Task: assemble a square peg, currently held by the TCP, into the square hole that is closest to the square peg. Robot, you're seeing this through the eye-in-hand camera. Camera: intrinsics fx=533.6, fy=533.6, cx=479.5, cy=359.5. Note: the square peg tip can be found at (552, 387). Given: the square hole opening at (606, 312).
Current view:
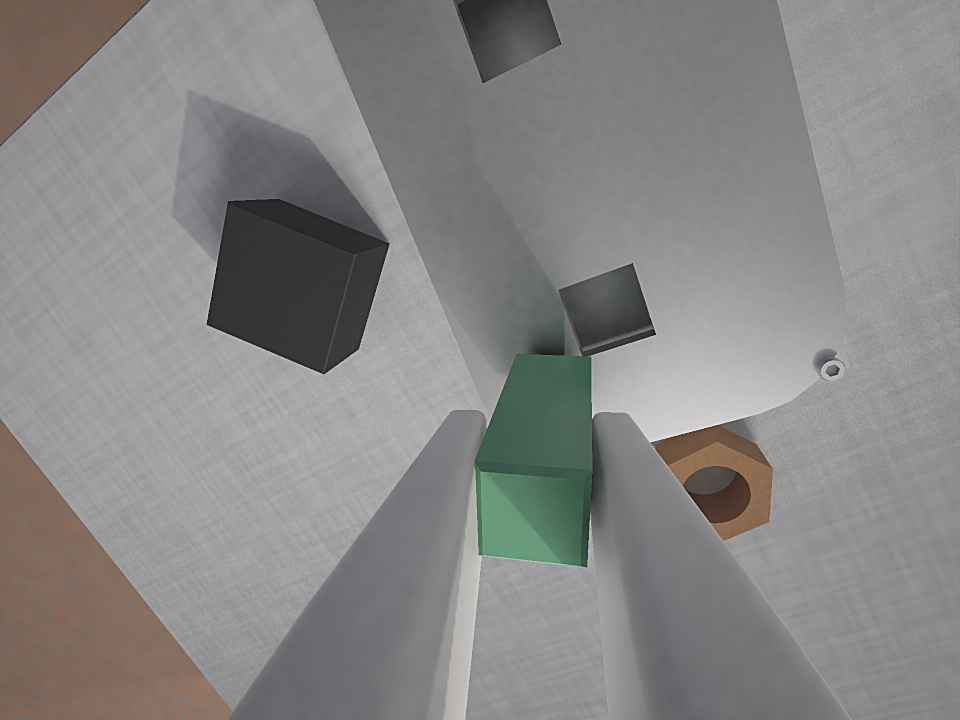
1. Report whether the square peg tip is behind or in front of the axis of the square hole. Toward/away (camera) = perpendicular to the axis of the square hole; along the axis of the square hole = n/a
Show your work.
Tip at (552, 387), square hole at (606, 312)
Gap along the axis ≈ 5.3 mm
Pushed straight in, it lands at (554, 378)
Its miss has a component of 68.5 px away from the viewer
Scale that way ≈ 4.67 px/mm
Offset = 68.5 / 4.67 = 14.7 mm
Final answer: Behind
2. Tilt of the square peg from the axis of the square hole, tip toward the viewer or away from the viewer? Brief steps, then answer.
If it were straight, the square peg would be seen about 21° from end-on
It's seen about 23° from end-on
Its tail end leans 23 - 21 = 2° away from the viewer, so its tip points toward the viewer
Final answer: Toward
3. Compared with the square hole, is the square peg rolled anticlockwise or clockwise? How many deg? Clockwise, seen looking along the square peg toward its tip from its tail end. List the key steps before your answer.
Across its tip, its midline runs from (521, 386) to (584, 389)
Matched to the square hole, that would run from (523, 396) to (583, 378)
So it's rolled about 21° clockwise
Final answer: Clockwise, 21 degrees
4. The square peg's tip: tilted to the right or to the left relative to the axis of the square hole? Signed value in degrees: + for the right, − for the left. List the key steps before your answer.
Tip at (552, 387)
30 mm back along its center line: (540, 463)
If it were straight, that would be at (541, 458)
The difference has a component of 0.6 px to the left
At about 6.7 px/mm, that's 0.6 / 6.7 = 0.1 mm
Its tail end leans asin(0.1 / 30) = 0° that way
Final answer: 0
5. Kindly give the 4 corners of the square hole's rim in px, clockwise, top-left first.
(557, 289), (632, 262), (656, 334), (582, 358)
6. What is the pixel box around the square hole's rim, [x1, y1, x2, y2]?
[557, 262, 656, 358]
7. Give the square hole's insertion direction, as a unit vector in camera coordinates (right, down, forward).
[0.19, -0.31, 0.93]
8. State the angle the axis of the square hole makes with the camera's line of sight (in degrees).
13 degrees
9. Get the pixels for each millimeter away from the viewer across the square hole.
4.9
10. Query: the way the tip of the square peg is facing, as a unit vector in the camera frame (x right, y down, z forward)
[0.19, -0.33, 0.92]
